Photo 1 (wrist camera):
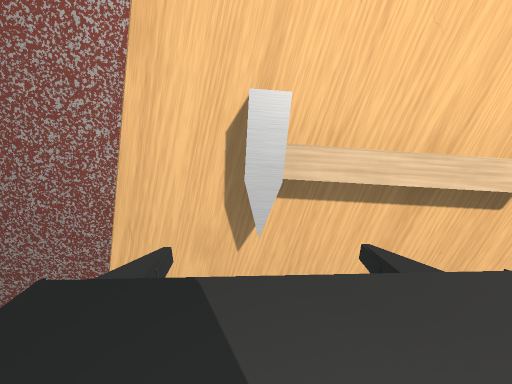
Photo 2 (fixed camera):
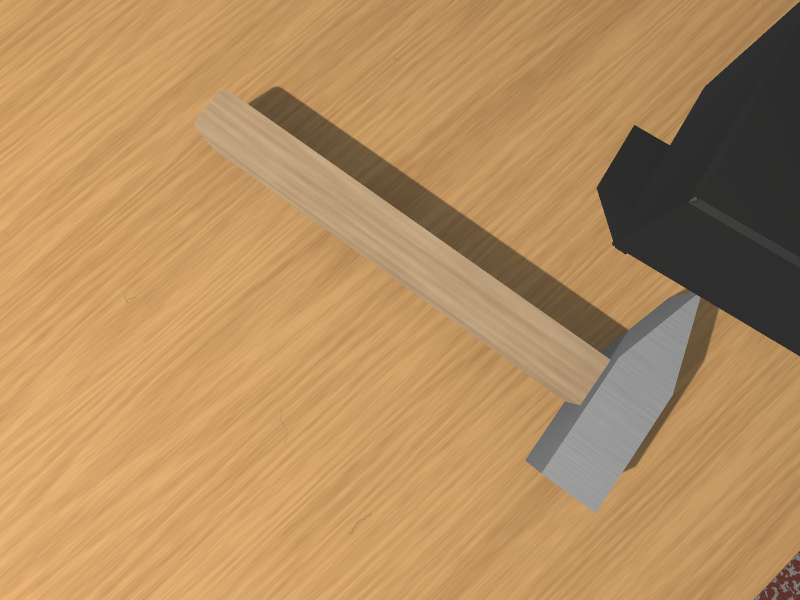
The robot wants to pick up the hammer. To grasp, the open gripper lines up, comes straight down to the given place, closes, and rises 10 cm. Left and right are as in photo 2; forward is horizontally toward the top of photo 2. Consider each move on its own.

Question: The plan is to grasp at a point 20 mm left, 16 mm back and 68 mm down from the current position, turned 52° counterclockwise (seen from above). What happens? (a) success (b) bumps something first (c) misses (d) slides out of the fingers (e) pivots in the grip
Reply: d

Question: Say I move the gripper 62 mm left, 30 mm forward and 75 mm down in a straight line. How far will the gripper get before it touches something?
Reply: About 75 mm

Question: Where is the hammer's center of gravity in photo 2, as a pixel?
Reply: (583, 385)
